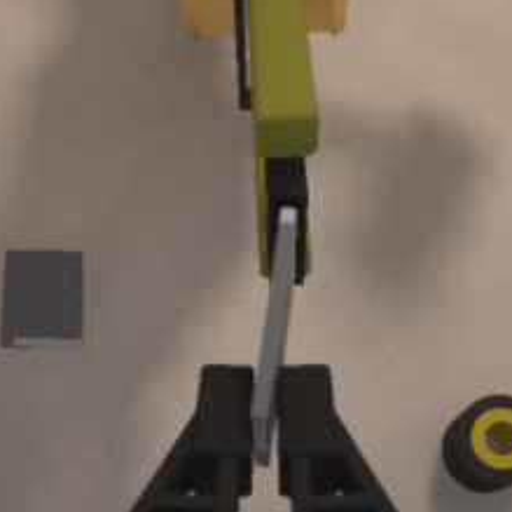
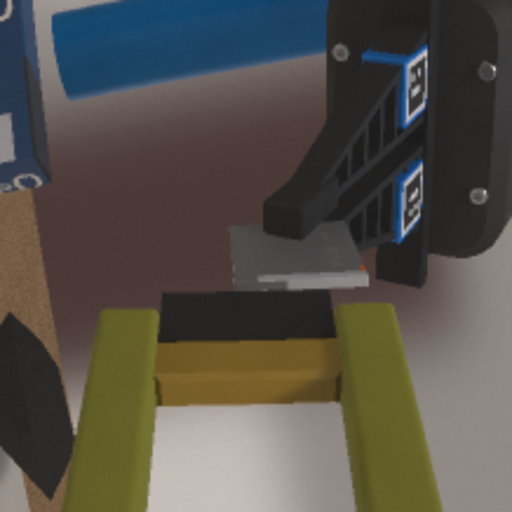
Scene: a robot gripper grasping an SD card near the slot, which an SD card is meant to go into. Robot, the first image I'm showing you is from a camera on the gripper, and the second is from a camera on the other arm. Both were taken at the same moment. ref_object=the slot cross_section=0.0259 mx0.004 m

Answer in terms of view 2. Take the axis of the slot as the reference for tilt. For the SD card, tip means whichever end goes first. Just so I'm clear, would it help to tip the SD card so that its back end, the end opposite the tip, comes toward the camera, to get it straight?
Yes
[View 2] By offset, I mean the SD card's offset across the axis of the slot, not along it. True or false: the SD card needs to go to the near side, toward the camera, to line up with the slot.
True
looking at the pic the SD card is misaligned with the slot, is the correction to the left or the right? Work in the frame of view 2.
to the left
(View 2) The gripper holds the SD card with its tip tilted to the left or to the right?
The tip is tilted to the right.
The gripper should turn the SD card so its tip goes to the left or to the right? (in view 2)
So the tip goes to the left.
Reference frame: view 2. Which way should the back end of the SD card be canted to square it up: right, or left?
It should be canted right.
